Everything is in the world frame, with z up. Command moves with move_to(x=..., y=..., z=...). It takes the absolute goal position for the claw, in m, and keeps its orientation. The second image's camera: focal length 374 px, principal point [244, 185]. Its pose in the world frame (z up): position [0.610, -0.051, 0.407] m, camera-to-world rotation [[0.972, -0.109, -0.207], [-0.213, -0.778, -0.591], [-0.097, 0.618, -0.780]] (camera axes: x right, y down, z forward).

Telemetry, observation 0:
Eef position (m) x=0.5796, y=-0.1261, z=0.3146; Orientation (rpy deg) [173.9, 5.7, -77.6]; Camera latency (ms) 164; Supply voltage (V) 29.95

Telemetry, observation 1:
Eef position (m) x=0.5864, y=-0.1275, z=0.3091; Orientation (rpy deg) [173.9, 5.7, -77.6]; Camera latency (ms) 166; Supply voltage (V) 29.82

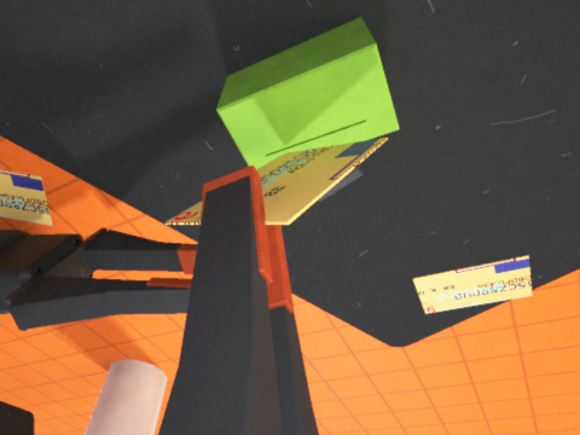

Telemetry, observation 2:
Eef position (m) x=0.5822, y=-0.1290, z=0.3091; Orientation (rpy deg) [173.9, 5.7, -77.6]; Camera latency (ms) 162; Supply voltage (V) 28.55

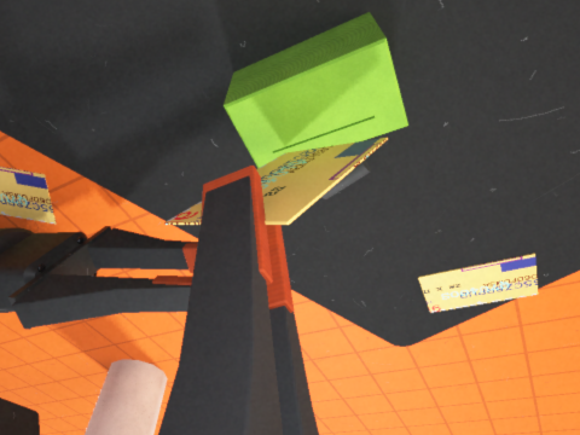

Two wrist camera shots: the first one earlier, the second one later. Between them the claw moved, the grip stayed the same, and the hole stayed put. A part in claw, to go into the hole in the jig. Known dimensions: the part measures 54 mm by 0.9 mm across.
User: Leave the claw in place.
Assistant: move_to(x=0.5822, y=-0.1290, z=0.3091)
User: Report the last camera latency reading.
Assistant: 162 ms
